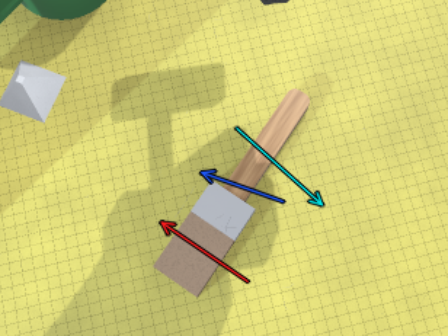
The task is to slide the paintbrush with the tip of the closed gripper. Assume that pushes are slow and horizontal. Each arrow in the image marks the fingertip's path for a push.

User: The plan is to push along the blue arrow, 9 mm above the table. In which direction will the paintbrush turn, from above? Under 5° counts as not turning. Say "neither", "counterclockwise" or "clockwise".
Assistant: counterclockwise
